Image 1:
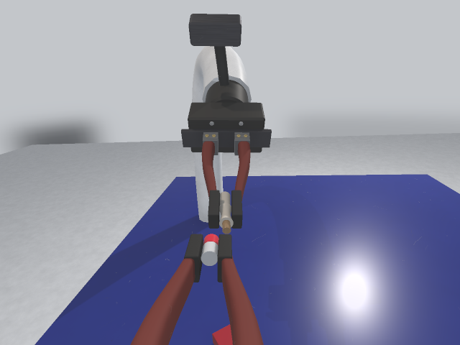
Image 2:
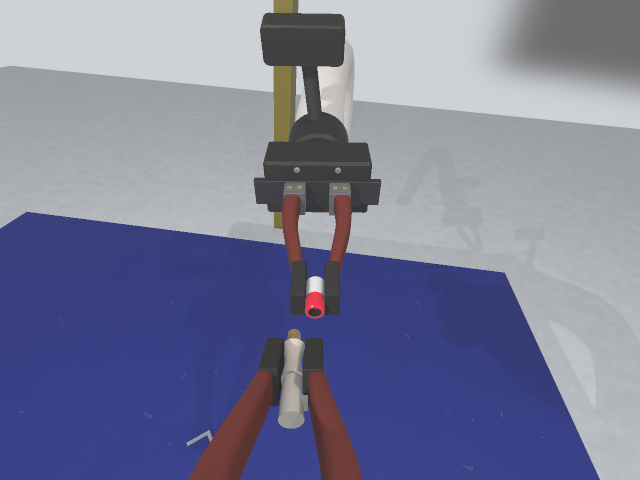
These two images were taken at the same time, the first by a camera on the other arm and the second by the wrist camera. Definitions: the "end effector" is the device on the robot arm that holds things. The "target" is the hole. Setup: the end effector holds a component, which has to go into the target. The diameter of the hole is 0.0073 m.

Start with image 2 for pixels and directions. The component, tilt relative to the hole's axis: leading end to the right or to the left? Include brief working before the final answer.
Leading end at (294, 333)
50 mm back along its center line: (291, 414)
If it were straight, that would be at (287, 427)
The difference has a component of 3.8 px to the right
At about 2.3 px/mm, that's 3.8 / 2.3 = 1.7 mm
Its rear end leans asin(1.7 / 50) = 2° that way, so its leading end points to the left
Answer: Left

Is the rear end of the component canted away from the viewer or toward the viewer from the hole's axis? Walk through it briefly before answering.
Leading end at (294, 333)
50 mm back along its center line: (291, 414)
If it were straight, that would be at (287, 427)
The difference has a component of 10.7 px toward the viewer
At about 1.05 px/mm, that's 10.7 / 1.05 = 10.2 mm
Its rear end leans asin(10.2 / 50) = 12° that way, so its leading end points away from the viewer
Answer: Toward

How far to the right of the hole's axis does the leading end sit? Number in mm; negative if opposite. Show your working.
Leading end at (294, 333), hole at (314, 312)
Gap along the axis ≈ 14.9 mm
Pushed straight in, it lands at (295, 311)
Its miss has a component of 19.2 px to the left
Scale that way ≈ 1.73 px/mm
Offset = 19.2 / 1.73 = 11.1 mm
Answer: -11.1

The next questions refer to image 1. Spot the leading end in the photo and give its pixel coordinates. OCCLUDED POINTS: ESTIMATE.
(226, 230)

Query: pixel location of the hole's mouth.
(211, 240)

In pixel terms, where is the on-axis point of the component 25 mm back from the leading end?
(225, 212)

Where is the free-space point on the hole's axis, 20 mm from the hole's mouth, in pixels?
(213, 228)

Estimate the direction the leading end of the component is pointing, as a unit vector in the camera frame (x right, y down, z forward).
[0.05, 0.44, -0.90]

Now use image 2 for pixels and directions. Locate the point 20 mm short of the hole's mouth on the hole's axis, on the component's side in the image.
(314, 342)

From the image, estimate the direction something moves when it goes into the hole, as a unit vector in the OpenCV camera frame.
[0.01, -0.64, 0.77]

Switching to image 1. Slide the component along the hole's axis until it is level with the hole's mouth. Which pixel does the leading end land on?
(226, 240)
